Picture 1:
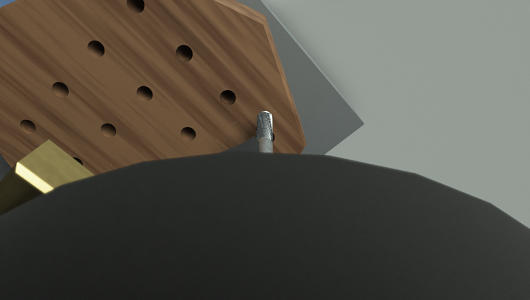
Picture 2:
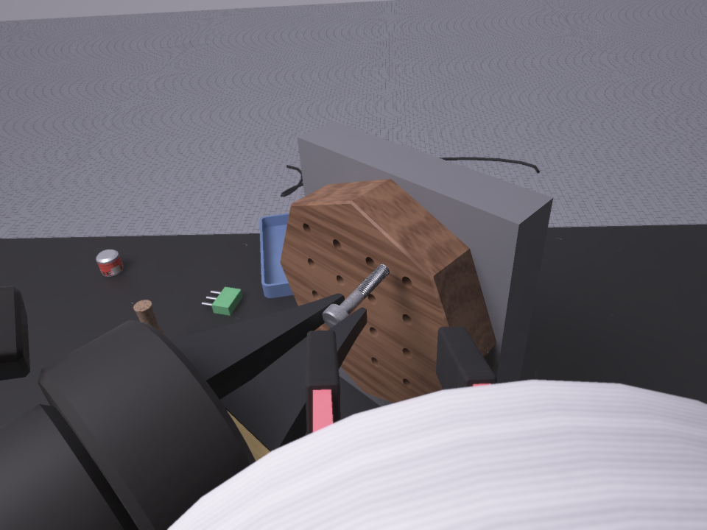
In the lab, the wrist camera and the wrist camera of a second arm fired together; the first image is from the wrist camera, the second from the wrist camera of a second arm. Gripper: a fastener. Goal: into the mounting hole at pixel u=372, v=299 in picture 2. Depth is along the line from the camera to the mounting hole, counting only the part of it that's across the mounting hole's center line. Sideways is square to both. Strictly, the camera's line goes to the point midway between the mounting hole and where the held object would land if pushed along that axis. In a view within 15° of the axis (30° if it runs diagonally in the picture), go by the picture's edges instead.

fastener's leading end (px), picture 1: (264,117)
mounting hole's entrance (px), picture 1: (188,133)
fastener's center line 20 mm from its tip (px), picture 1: (264,146)
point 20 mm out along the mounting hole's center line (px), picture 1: (177,155)
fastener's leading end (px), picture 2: (384,269)
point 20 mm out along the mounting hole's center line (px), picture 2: (343,319)
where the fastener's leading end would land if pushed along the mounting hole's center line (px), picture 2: (392,263)
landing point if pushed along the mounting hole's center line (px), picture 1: (264,112)

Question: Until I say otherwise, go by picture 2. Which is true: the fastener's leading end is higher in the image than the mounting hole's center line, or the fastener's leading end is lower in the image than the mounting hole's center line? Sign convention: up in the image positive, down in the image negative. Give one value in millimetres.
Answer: 8

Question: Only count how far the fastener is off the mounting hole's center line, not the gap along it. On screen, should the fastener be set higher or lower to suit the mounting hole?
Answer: lower

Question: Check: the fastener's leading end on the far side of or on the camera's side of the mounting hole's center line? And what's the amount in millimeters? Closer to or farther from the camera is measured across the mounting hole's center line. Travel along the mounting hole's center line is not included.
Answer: camera's side, 32 mm

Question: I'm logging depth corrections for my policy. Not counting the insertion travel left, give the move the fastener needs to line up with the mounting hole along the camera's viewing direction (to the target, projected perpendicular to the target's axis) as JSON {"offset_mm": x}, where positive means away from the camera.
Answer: {"offset_mm": 32}

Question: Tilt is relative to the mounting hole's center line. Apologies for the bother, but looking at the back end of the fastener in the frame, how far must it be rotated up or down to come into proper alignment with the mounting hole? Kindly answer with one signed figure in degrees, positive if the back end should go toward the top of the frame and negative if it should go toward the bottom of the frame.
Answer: +9°

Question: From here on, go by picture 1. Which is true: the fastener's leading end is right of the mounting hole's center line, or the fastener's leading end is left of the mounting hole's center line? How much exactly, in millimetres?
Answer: right, 27 mm

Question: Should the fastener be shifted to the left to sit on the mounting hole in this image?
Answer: Yes

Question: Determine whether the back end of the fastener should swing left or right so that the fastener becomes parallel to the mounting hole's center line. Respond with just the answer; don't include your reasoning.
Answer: left
